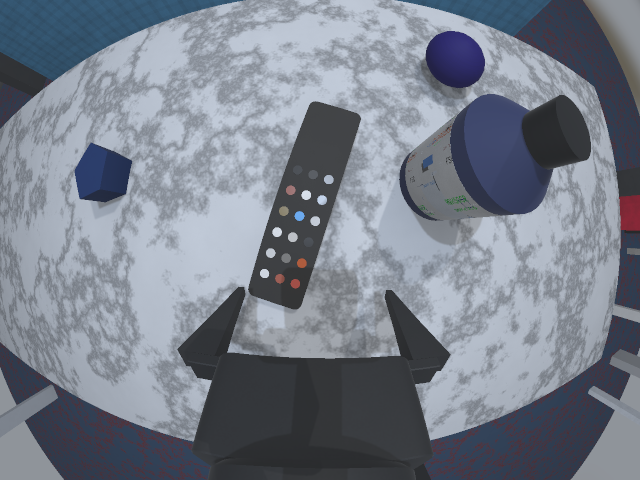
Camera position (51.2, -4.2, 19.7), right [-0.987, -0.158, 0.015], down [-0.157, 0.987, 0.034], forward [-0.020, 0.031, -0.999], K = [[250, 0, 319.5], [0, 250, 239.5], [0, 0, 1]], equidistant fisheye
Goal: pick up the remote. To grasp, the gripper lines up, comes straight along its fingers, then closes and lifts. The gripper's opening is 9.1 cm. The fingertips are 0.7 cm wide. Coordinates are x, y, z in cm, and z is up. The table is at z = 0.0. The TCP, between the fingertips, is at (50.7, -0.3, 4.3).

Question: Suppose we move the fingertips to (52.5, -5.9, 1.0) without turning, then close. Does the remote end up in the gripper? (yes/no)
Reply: yes

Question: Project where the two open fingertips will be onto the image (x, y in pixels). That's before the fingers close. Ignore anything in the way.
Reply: (244, 205) and (363, 207)
